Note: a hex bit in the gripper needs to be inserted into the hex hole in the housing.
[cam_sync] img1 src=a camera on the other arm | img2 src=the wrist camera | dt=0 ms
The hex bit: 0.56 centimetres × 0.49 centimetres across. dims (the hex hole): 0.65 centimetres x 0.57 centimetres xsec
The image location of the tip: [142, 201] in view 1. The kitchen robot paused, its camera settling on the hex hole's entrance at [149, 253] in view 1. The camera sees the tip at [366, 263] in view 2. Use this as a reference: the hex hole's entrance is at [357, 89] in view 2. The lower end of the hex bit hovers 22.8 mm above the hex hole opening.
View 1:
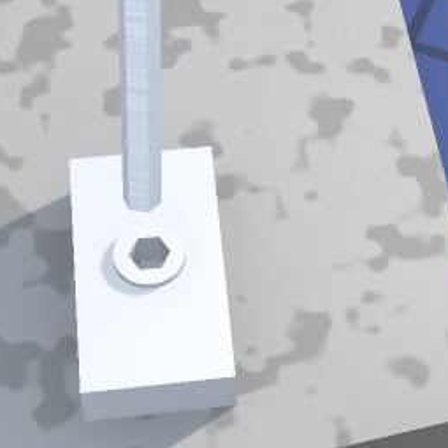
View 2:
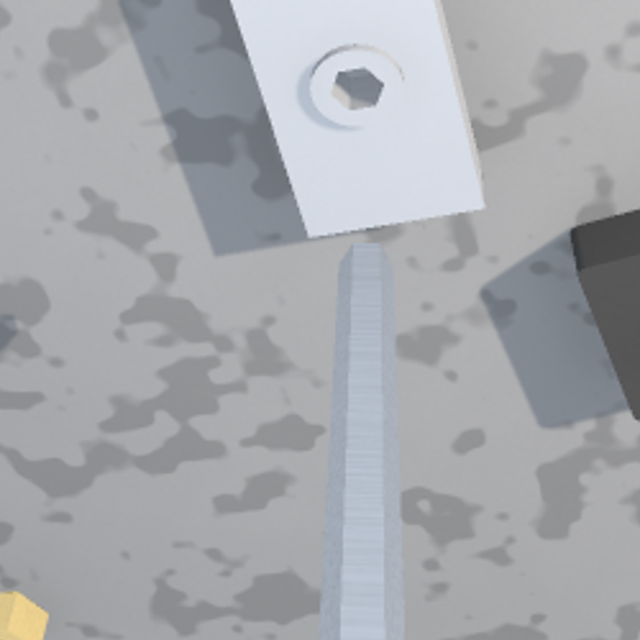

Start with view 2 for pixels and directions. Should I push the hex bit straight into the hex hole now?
No. Swing the hex bit's back end 14.9° farther from the camera, pivoting on its tip. Turn it 14.4° counterclockwise, as seen from its back end. Move the hex bit 1.4 mm left and 5.5 mm closer to the camera. Then slide it straight in.
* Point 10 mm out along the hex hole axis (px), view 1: [145, 217]
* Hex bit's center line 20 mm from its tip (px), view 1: [140, 90]
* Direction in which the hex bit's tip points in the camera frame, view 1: [-0.06, 0.79, 0.60]
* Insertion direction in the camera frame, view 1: [-0.03, 0.61, 0.79]
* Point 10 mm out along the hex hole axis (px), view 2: [355, 142]
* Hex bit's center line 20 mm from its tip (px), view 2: [364, 376]
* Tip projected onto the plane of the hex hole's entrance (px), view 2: [368, 127]
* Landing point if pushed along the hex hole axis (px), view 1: [152, 285]
